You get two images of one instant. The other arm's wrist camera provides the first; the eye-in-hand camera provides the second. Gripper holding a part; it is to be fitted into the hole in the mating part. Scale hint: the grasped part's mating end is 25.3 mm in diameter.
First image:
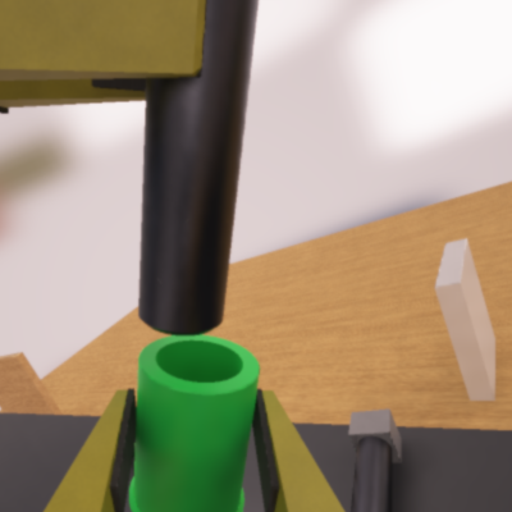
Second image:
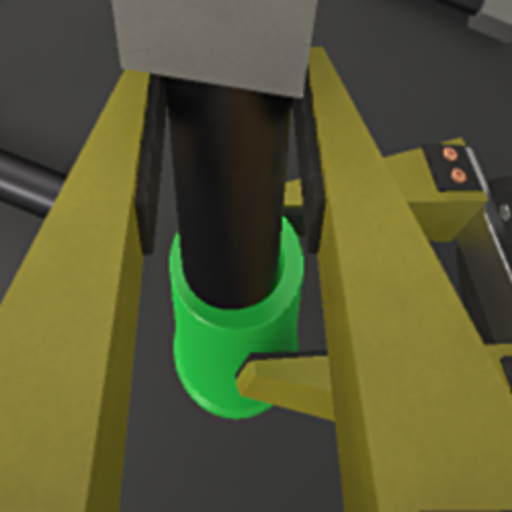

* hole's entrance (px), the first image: [199, 359]
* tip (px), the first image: [180, 320]
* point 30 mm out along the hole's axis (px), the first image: [208, 263]
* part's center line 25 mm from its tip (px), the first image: [186, 238]
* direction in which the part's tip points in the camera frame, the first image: [-0.08, 0.93, 0.35]
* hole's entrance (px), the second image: [236, 257]
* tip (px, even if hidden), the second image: [230, 261]
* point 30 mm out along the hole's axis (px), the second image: [236, 194]
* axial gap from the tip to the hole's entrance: 11.1 mm
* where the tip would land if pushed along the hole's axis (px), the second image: [230, 283]
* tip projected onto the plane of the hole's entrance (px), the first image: [177, 354]
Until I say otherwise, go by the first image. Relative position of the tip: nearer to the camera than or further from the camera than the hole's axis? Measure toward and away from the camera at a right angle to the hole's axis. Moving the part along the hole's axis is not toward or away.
further
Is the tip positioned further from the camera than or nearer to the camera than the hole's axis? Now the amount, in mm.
2.2 mm further
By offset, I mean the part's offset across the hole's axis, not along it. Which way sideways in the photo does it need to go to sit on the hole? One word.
right
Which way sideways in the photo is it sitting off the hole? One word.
left
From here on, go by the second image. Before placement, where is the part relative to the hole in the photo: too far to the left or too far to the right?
It's too far to the left.
